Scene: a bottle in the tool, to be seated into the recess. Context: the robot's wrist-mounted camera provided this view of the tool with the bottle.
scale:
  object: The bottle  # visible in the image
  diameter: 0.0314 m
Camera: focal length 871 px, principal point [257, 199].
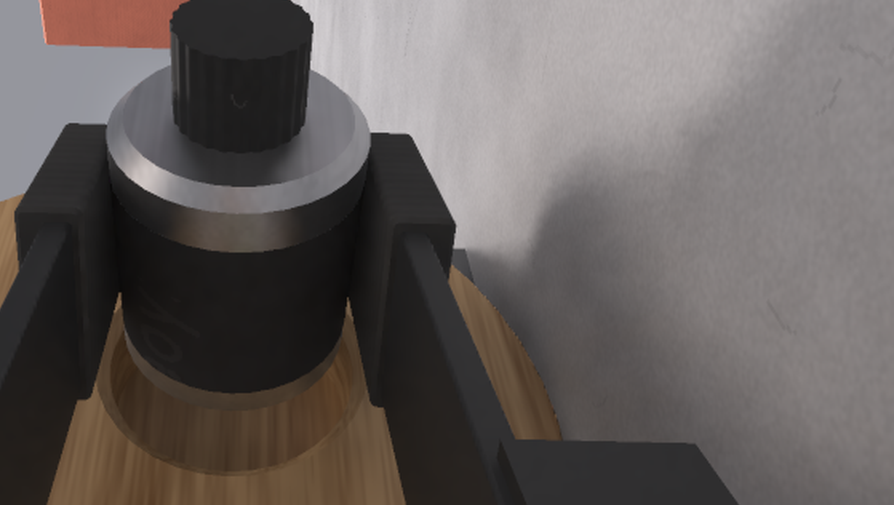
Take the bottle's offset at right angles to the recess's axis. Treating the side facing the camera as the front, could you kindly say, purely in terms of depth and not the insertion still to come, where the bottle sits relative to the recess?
Behind it
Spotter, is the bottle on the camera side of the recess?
No
